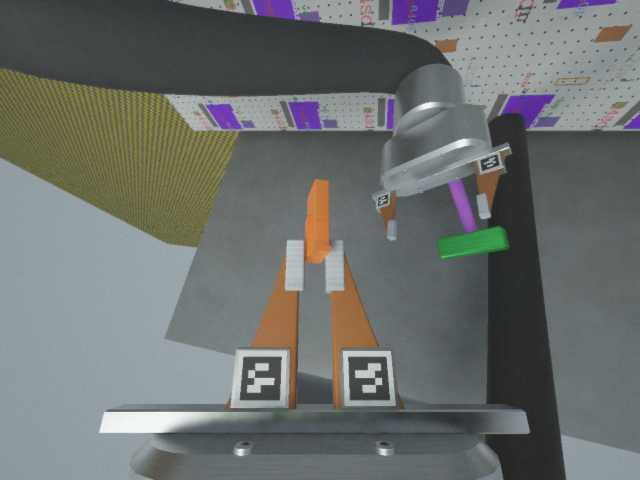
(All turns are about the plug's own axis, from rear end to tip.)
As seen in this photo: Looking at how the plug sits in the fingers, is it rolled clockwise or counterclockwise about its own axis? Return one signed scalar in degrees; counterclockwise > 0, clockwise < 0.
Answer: -12.9
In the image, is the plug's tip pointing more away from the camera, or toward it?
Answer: Away
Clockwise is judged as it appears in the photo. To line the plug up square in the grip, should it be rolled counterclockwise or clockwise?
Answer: Counterclockwise
